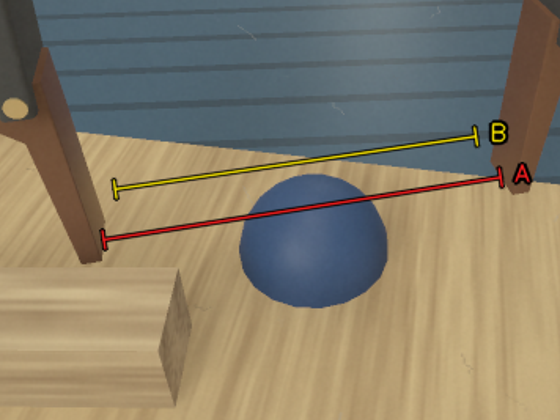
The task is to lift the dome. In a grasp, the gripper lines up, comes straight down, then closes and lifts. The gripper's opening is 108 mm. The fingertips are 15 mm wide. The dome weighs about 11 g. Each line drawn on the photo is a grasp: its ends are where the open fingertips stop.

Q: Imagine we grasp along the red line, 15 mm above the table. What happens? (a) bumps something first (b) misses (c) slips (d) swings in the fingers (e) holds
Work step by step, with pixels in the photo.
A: Open fingertips: (103, 239) and (500, 177)
Way in: clear.
The fingers overlap it by 6 mm from their tips.
They meet a corner or a slope.
That's too steep for friction to hold.
Answer: c
